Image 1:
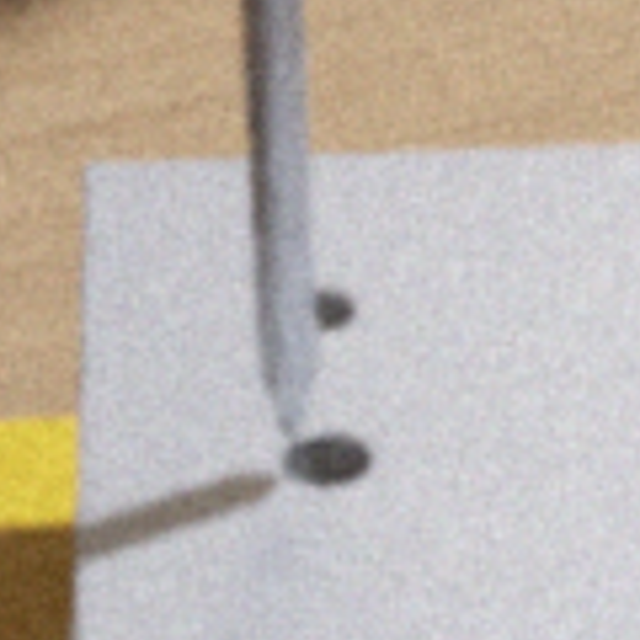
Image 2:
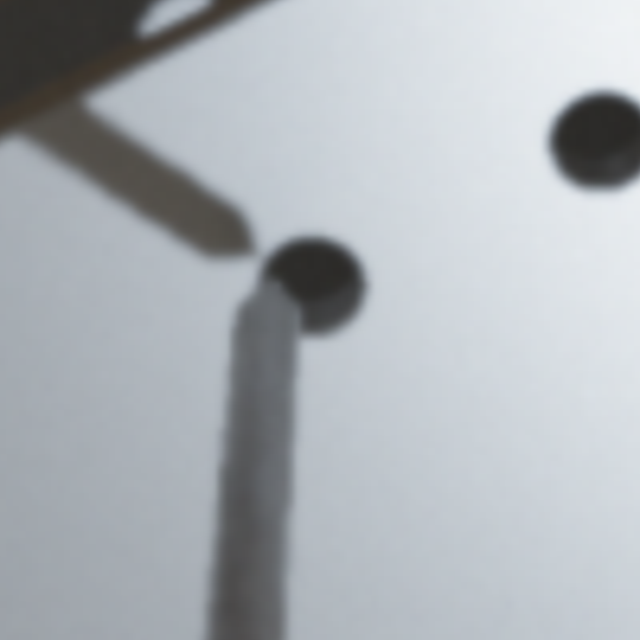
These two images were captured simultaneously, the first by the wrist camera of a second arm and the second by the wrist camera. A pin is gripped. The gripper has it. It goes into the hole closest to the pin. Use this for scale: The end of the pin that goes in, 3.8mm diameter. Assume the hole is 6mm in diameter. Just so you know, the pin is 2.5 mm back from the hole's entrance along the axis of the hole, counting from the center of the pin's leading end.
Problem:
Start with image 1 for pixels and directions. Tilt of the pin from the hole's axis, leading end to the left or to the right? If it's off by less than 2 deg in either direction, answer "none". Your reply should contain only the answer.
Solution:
none
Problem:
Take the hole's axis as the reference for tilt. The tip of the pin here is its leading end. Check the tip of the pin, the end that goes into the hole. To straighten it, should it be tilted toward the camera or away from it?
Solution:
Toward the camera
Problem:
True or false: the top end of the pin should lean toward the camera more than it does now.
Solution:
False
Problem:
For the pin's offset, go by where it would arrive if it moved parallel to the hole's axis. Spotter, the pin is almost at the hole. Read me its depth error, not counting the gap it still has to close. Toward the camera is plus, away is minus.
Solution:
+1.6 mm
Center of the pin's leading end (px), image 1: [291, 442]
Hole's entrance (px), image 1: [326, 458]
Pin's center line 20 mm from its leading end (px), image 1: [280, 187]
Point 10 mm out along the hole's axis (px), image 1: [324, 333]
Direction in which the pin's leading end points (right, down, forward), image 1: [-0.04, 0.83, 0.55]
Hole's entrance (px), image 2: [311, 287]
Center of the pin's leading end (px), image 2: [269, 281]
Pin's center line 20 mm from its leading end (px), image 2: [259, 433]
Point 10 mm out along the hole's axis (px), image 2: [314, 358]
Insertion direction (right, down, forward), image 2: [0.01, -0.33, 0.94]
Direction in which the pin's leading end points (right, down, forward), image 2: [0.04, -0.33, 0.94]
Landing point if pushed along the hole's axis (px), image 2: [269, 265]
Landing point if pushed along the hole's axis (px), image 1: [292, 472]
